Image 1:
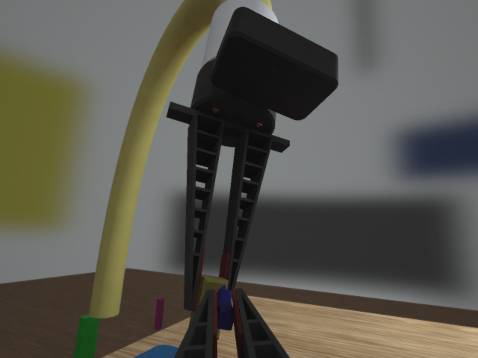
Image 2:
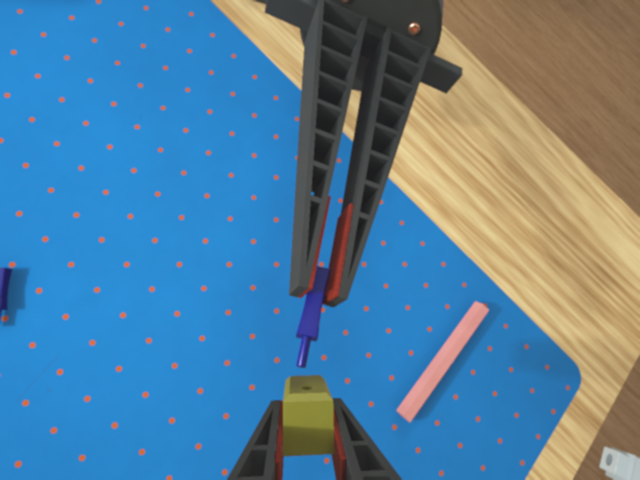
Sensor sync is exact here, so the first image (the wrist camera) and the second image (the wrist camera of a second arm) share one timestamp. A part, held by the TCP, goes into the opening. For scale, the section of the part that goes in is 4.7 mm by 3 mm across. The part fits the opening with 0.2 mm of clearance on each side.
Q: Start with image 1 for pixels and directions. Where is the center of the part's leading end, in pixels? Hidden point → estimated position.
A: (223, 289)
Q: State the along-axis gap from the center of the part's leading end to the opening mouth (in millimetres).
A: 7.1
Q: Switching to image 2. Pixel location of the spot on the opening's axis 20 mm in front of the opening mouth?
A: (306, 321)
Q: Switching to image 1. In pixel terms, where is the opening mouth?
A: (214, 295)
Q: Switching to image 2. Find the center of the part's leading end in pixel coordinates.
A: (300, 366)
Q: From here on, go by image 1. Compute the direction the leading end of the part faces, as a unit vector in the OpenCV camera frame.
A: [-0.09, -0.02, 1.00]
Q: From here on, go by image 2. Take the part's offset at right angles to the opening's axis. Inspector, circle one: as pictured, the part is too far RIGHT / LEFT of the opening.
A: Left
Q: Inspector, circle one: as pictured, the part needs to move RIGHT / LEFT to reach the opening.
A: Right
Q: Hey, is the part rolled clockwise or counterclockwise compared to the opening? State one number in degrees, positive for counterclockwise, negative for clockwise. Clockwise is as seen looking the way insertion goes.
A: -0.2
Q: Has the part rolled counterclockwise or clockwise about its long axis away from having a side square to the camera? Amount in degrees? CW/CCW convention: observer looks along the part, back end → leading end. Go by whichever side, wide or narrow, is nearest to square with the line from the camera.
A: Unclear from this view: somewhere between 22.0 deg clockwise and 8.0 deg counterclockwise. A closer look or another angle would help.
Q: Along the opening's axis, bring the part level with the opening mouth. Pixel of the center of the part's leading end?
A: (301, 391)
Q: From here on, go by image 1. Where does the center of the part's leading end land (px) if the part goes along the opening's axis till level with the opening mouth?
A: (219, 286)
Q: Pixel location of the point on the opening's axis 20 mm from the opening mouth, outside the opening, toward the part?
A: (225, 304)
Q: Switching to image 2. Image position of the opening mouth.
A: (306, 388)
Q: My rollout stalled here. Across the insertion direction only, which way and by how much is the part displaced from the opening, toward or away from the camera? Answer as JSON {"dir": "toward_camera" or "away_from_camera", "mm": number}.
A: {"dir": "toward_camera", "mm": 4.8}
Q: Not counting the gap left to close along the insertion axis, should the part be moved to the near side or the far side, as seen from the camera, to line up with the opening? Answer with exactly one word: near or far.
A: far
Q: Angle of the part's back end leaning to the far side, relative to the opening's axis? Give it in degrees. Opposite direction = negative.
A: 15.7
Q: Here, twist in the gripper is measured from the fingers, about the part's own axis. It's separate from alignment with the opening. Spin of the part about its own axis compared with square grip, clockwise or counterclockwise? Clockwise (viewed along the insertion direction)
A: clockwise
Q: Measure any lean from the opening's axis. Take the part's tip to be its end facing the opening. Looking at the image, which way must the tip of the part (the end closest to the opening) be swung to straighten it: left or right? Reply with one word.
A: right
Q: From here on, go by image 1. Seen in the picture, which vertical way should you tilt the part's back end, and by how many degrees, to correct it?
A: Up, 12.6°
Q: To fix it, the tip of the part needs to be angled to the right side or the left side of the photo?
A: It needs to be angled to the left side.
